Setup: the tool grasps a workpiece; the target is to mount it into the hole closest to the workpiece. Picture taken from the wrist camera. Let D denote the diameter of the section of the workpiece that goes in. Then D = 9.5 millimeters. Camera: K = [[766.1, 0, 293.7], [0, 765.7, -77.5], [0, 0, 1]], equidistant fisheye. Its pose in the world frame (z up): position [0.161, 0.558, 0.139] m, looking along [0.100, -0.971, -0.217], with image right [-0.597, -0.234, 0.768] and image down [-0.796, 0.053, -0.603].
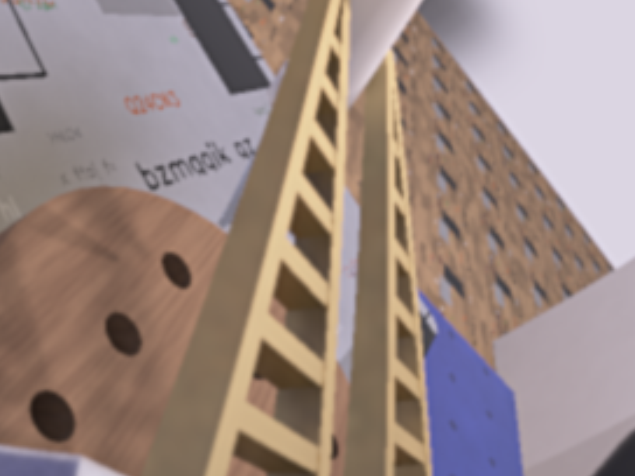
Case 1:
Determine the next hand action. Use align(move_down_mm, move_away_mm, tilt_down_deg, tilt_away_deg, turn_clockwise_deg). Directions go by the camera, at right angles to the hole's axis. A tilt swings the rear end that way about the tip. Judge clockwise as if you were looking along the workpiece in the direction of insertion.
align(3.7, 3.9, 21, 0, 0)
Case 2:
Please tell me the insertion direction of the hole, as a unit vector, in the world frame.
[0.00, 0.00, -1.00]
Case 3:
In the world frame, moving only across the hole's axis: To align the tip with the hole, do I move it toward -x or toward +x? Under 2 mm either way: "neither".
-x
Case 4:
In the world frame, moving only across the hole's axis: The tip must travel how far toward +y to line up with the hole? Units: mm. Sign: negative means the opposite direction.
-3
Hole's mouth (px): (176, 270)
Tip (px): (221, 225)
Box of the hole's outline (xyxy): [161, 251, 191, 289]
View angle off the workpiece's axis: 62°
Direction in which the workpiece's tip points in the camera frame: [-0.53, 0.84, 0.10]
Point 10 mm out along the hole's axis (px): (207, 252)
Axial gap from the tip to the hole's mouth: 20 mm
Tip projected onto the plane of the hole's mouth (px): (160, 261)
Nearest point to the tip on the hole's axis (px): (238, 234)
